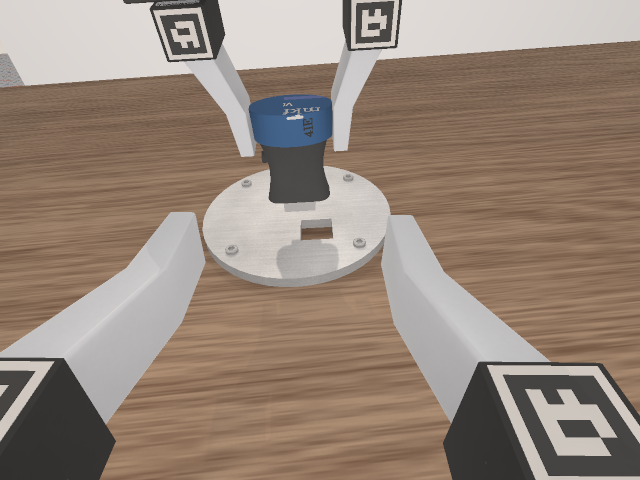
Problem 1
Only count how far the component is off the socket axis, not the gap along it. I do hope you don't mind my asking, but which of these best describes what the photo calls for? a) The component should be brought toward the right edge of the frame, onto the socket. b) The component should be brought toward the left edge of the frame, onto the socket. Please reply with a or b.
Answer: a
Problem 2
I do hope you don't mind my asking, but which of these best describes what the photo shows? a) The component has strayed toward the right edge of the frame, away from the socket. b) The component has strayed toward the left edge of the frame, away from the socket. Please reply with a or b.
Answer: b
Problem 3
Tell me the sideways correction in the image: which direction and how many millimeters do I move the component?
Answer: Right, 7.2 mm
